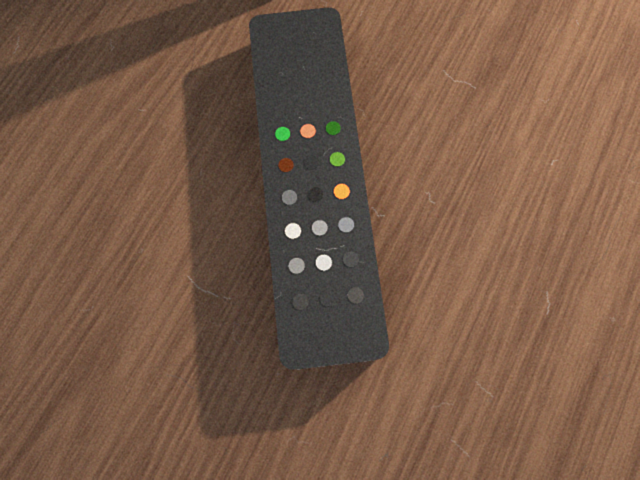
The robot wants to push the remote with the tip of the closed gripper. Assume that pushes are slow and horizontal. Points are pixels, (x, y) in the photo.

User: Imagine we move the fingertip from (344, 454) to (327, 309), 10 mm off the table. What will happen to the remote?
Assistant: It slides along with almost no turn.
